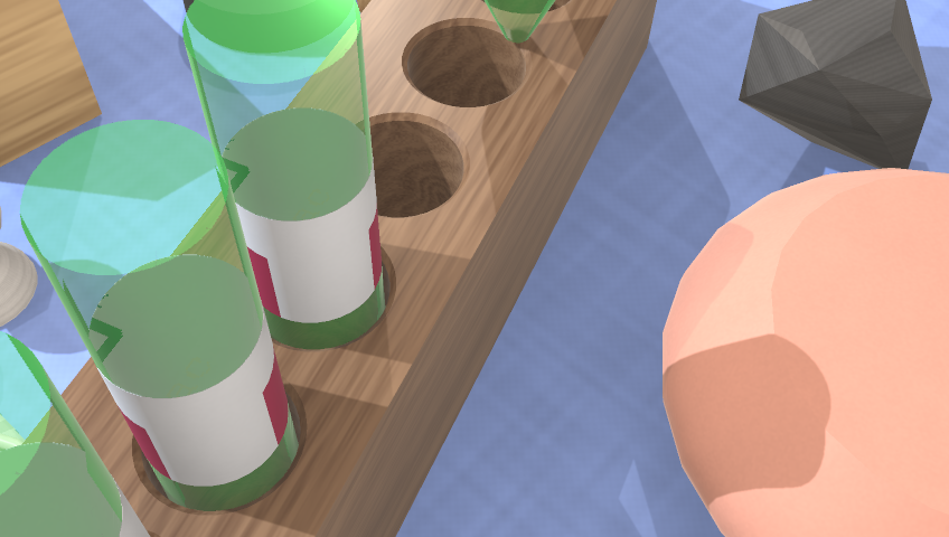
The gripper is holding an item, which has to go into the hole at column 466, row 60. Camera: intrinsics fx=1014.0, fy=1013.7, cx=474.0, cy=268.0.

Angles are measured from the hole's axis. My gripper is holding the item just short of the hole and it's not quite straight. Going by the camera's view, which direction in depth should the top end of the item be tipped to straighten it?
Away from the camera

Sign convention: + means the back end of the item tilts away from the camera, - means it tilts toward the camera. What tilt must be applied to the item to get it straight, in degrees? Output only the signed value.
+3

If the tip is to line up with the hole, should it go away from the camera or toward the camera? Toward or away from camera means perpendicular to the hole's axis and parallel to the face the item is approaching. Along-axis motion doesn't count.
toward

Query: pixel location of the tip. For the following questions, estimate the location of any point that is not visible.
[517, 33]

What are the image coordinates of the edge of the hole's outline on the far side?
[469, 21]

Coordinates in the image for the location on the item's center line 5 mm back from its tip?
[517, 14]

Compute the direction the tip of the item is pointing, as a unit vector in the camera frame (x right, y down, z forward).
[0.00, 0.55, 0.84]

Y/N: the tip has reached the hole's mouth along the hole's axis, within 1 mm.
yes

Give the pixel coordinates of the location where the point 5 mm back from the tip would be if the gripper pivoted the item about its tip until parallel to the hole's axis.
[518, 13]

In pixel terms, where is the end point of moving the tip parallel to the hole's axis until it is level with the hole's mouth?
[516, 35]

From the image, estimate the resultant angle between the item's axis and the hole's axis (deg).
3
